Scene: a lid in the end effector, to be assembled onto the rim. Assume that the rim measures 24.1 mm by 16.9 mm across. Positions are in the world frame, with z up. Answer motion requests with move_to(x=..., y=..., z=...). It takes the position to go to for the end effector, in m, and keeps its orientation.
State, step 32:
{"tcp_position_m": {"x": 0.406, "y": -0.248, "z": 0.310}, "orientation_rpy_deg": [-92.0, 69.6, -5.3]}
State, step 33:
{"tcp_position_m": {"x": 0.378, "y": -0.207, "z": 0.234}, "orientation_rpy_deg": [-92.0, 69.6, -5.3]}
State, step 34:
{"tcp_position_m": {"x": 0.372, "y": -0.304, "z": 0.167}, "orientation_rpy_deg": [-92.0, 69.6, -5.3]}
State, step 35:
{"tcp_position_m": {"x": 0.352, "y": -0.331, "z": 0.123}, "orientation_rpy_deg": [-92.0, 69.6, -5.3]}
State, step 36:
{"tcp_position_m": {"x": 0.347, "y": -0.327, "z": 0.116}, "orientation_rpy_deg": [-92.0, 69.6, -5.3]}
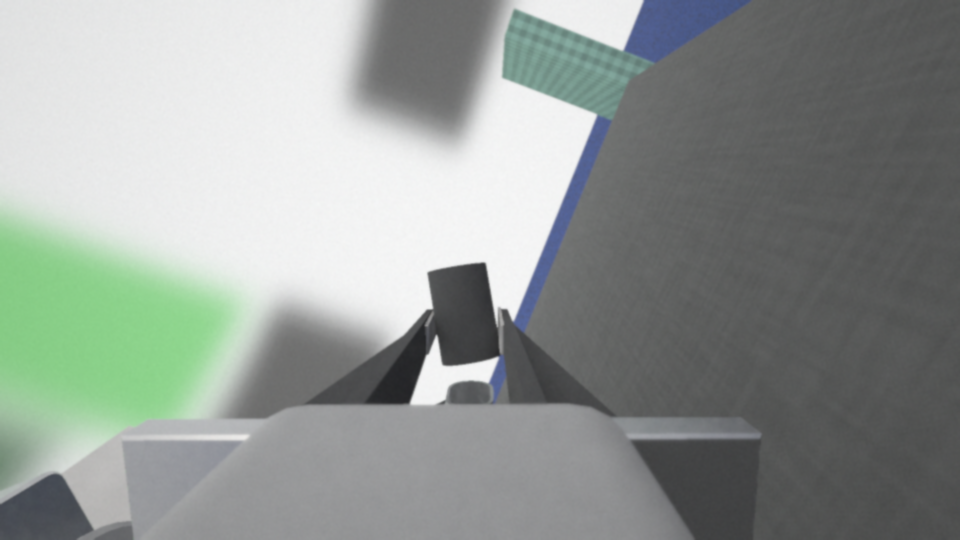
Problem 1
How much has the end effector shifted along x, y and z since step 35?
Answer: {"x": -0.005, "y": 0.004, "z": -0.007}
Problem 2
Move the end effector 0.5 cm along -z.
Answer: move_to(x=0.347, y=-0.327, z=0.111)
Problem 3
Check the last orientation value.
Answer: [-92.0, 69.6, -5.3]
